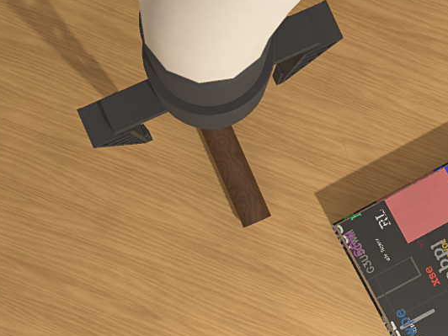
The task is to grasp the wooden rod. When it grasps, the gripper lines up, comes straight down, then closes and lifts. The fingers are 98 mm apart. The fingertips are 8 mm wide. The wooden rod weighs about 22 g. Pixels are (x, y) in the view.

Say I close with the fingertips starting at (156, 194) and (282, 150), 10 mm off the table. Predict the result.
It's held firmly, and lifts cleanly.
